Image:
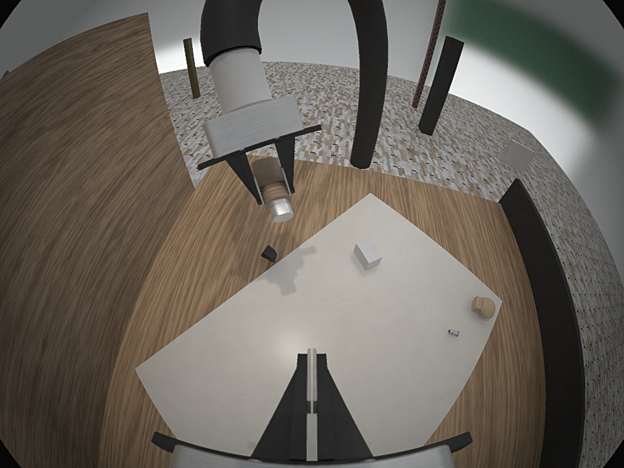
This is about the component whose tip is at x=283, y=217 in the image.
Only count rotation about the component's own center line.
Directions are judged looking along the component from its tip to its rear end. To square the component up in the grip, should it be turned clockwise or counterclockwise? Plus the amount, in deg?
Counterclockwise, 9.1°
